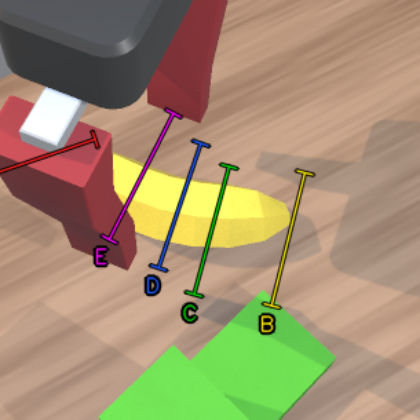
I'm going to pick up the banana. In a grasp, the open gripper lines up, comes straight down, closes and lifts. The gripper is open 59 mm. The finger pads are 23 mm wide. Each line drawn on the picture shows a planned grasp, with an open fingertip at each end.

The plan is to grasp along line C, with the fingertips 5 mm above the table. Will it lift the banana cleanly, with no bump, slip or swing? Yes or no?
Yes
